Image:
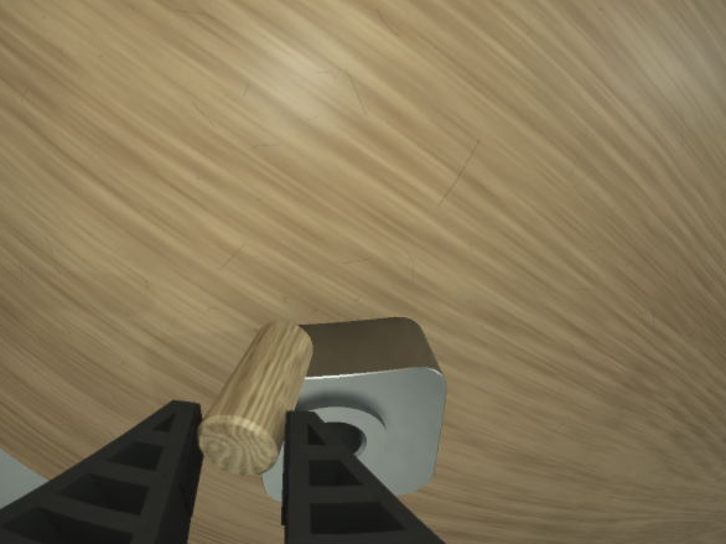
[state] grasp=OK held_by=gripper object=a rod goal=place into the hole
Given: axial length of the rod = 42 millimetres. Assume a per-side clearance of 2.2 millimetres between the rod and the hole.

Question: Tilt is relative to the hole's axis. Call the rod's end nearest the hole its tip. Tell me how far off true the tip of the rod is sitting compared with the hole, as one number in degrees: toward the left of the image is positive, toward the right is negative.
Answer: -10°
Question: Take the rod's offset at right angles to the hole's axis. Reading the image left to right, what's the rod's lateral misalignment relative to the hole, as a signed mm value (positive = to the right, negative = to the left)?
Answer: -11.9 mm
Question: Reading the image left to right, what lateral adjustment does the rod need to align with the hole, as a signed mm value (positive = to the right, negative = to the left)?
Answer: +11.9 mm
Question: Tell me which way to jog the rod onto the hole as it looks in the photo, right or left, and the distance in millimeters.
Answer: Right, 11.9 millimeters
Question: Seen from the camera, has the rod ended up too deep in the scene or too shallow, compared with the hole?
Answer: Too shallow
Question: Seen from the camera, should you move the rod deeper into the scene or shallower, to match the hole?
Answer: Deeper
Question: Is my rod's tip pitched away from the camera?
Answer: Yes.
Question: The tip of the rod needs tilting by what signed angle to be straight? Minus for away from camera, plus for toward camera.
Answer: +7°
